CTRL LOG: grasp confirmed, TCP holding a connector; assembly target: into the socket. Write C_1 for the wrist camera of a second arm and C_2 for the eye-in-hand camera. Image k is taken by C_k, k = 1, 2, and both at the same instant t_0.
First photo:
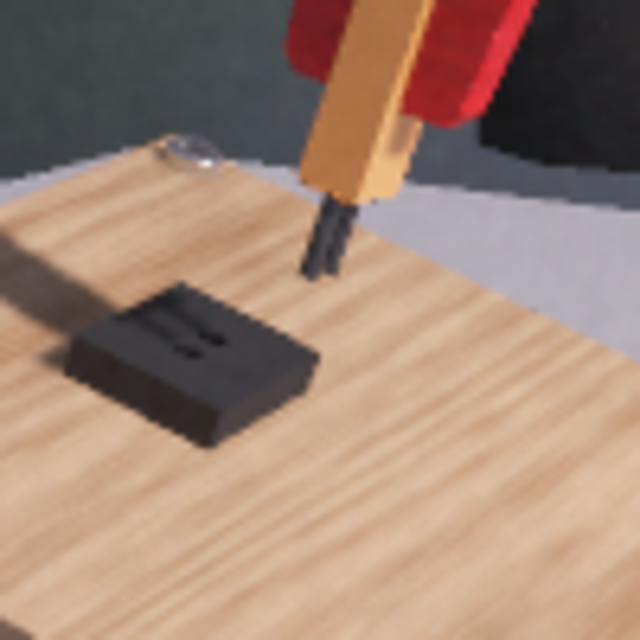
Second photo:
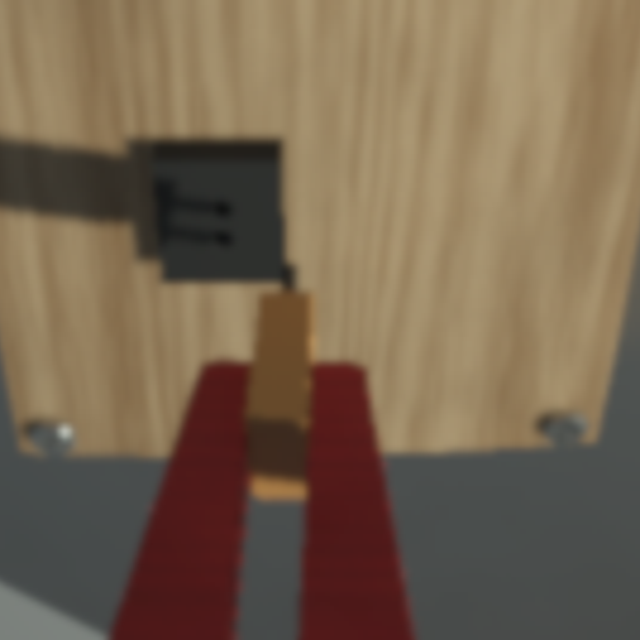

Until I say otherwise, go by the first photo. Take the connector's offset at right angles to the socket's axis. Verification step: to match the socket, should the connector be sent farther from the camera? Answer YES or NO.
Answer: YES
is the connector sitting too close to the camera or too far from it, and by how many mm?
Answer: too close to the camera, 2.5 mm
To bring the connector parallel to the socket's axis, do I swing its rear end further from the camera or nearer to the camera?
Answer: Nearer
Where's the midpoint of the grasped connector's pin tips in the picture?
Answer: (317, 275)
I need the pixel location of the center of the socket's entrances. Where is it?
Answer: (200, 343)
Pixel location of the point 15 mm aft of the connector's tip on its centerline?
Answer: (369, 122)
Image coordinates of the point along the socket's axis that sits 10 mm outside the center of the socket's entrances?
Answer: (231, 250)
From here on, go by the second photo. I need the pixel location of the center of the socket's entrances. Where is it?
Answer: (220, 225)
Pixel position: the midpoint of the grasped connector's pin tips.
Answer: (291, 287)
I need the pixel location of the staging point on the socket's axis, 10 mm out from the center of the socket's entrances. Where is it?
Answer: (219, 281)
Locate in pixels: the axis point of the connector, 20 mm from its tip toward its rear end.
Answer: (283, 394)
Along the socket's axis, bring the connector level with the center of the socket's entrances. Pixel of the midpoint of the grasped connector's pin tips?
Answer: (289, 222)
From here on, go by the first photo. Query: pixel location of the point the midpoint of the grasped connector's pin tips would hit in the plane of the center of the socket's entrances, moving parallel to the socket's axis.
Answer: (280, 382)
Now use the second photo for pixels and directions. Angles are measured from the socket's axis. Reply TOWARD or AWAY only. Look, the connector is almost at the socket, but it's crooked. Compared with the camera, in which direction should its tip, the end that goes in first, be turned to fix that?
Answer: TOWARD
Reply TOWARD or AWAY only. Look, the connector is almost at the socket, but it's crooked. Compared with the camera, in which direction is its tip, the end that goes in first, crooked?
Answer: AWAY
